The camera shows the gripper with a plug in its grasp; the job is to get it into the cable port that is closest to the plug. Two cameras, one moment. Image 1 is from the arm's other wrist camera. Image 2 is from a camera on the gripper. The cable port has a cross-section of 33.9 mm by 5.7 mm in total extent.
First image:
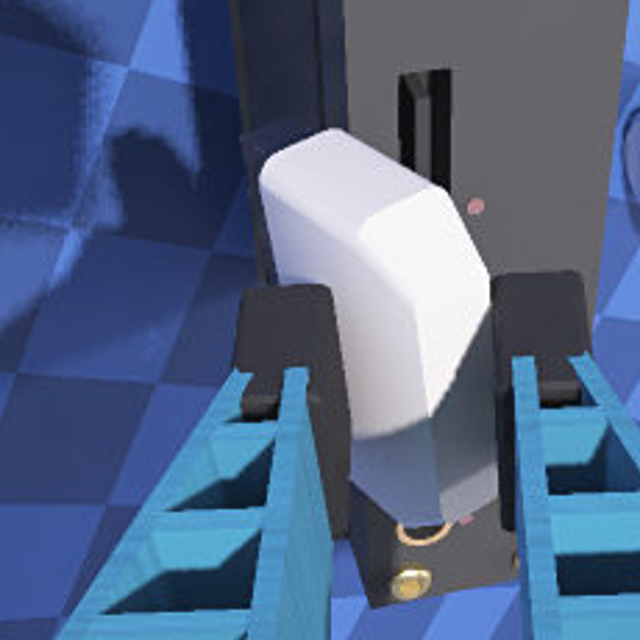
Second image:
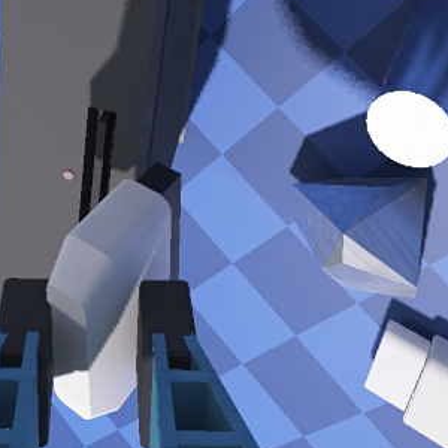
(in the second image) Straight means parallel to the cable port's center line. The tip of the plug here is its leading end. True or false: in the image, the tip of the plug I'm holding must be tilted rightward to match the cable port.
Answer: False
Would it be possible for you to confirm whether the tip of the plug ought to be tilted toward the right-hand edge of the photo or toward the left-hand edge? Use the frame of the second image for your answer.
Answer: It ought to be tilted toward the left-hand edge.
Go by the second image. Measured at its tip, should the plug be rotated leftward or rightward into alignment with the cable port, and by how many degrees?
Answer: Leftward, 21°
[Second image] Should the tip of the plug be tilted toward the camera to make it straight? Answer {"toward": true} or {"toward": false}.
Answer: {"toward": false}
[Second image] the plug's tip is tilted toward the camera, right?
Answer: yes
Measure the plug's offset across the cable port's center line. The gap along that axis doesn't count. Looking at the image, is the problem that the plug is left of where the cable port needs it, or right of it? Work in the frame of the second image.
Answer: It's right of it.
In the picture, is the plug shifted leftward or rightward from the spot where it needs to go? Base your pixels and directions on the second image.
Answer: It's shifted rightward.
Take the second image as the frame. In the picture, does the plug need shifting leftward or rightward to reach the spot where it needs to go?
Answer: It needs shifting leftward.
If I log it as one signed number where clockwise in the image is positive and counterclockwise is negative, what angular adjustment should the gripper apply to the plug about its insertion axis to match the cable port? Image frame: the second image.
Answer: 4°
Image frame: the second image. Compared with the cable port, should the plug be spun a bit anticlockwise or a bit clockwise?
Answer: clockwise
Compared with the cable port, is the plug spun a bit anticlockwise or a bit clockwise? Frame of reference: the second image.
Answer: anticlockwise
